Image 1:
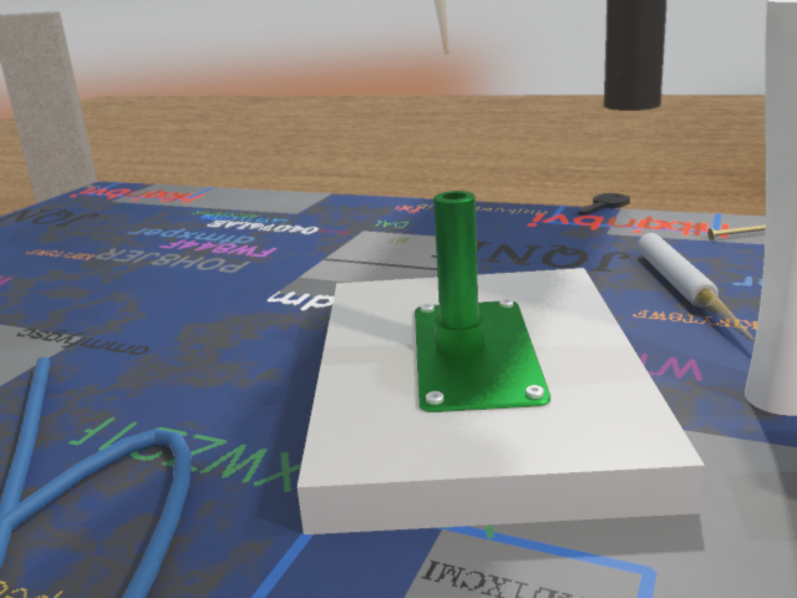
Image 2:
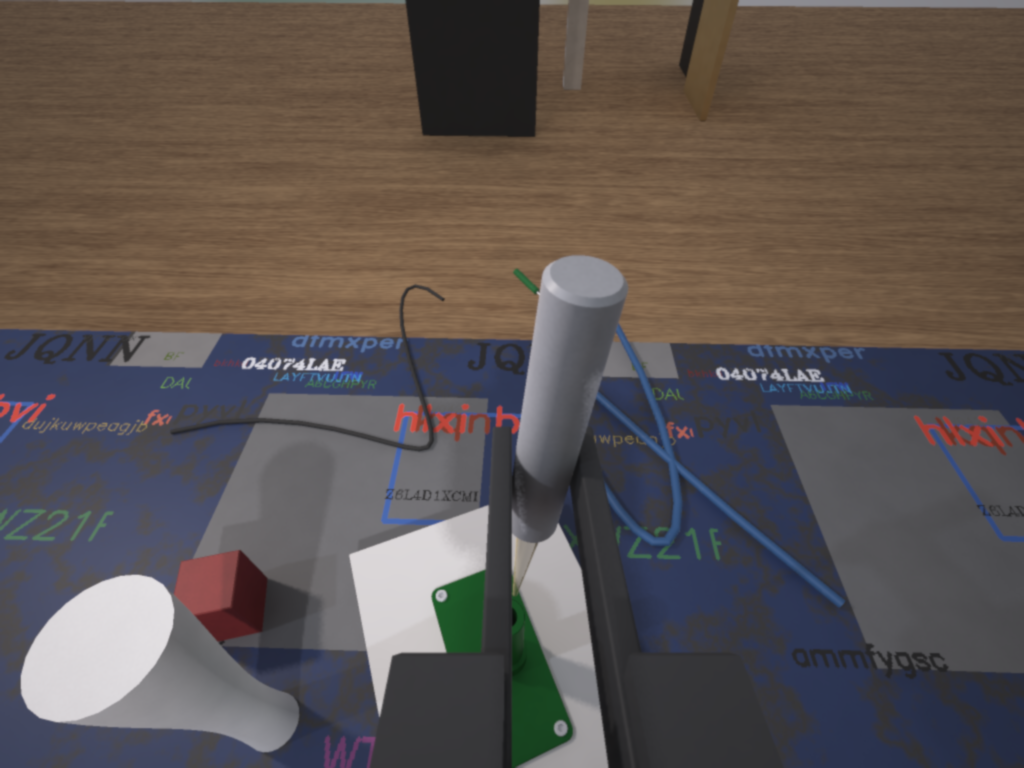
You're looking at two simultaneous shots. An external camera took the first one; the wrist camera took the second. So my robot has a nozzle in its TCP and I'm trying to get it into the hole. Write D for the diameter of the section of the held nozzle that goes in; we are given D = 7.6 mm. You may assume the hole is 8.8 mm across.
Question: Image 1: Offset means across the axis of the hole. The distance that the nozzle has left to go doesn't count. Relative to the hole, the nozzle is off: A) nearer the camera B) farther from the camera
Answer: B
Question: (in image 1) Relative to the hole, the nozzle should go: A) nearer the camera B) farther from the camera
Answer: A
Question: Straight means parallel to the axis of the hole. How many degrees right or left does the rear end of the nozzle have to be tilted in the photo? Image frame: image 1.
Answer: 5.4° right.
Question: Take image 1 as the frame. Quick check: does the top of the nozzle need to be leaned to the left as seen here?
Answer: No.
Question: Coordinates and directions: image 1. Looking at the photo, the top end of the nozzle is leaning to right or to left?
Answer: left
